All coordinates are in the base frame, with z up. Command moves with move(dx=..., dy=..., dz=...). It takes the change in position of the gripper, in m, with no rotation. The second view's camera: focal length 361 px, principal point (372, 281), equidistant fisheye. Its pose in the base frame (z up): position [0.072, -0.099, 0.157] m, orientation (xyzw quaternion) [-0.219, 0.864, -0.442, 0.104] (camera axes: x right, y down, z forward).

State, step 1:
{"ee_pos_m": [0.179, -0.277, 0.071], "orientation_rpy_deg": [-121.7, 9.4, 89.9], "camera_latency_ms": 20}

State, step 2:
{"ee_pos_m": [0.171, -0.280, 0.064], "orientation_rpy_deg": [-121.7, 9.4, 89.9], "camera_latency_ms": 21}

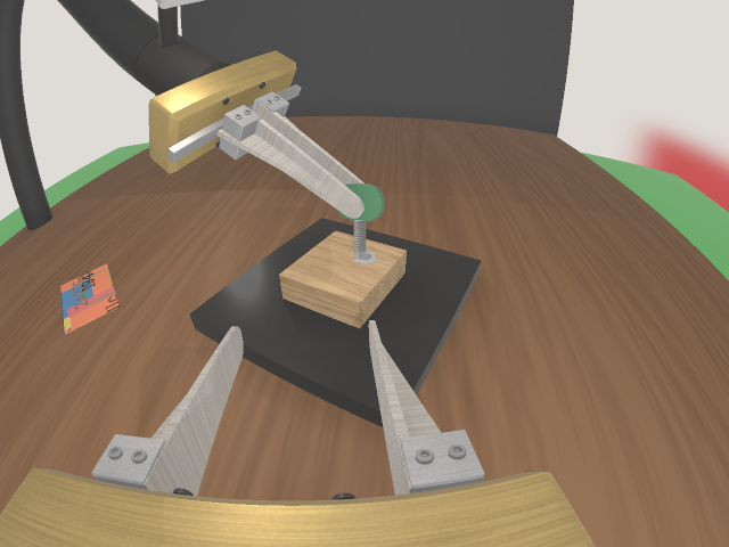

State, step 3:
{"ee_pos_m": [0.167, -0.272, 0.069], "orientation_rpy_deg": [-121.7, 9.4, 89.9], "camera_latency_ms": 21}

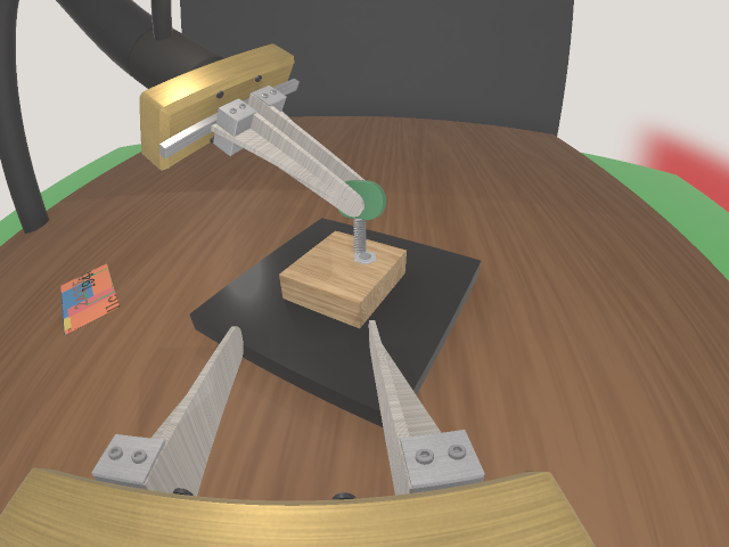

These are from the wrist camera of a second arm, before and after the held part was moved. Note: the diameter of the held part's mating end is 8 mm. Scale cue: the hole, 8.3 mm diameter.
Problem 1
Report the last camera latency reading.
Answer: 21 ms

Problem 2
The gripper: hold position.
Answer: move(dx=0.000, dy=0.000, dz=0.000)

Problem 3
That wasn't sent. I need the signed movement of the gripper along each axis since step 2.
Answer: [-0.004, 0.008, 0.005]
